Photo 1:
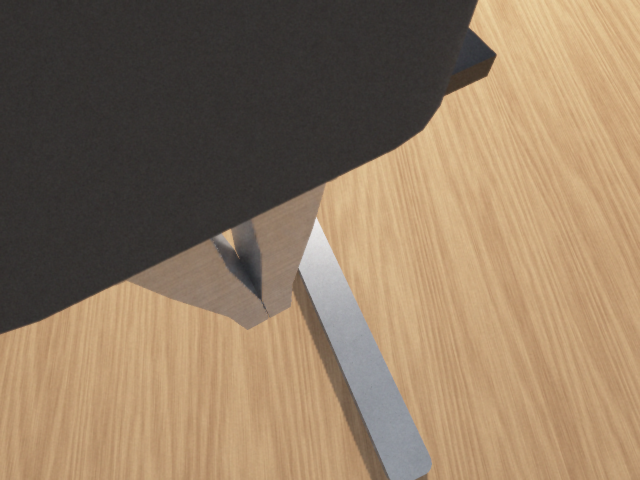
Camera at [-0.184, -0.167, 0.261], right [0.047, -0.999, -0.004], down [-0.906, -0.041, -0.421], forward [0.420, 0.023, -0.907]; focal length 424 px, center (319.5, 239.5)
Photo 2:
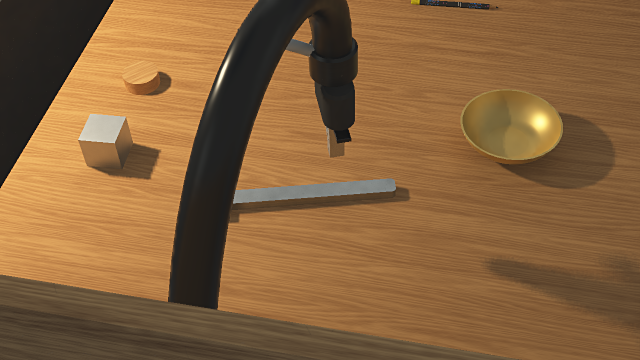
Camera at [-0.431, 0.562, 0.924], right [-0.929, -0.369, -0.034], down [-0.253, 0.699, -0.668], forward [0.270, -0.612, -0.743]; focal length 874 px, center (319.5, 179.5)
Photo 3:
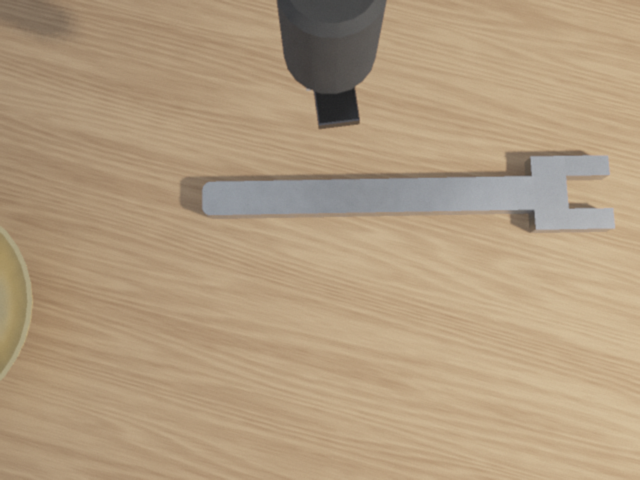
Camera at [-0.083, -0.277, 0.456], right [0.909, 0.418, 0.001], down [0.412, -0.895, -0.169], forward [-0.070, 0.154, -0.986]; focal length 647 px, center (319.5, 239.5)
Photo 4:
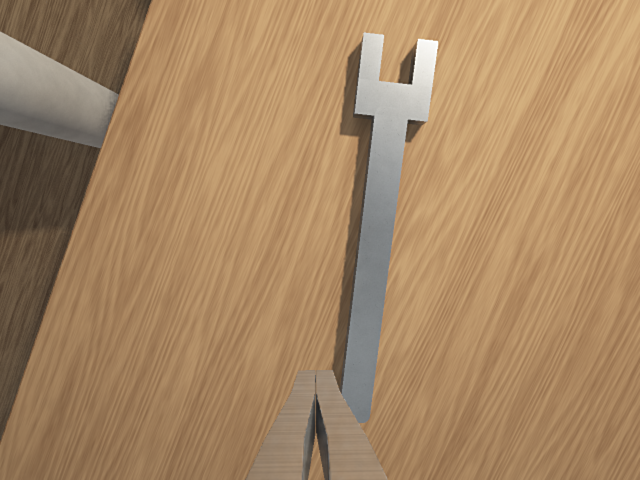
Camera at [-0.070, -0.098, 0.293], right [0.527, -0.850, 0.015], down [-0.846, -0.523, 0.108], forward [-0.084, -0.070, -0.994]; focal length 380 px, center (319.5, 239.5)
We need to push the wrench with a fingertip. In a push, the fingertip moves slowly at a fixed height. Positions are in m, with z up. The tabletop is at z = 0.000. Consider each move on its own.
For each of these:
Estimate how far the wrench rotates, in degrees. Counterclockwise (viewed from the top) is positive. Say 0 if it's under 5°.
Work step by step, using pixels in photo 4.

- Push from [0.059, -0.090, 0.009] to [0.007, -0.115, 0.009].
Center of mass: [376, 221]
Path: [399, 37] to [389, 120]
The line of the push goes through the center of mass.
That leaves almost no lever to turn it.
Answer: 0

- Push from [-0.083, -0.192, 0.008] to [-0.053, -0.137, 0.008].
Center of mass: [376, 221]
Path: [409, 277] to [370, 206]
Looking along the push, its line passes 0.001 m right of the center of mass.
That leaves almost no lever to turn it.
Answer: 0
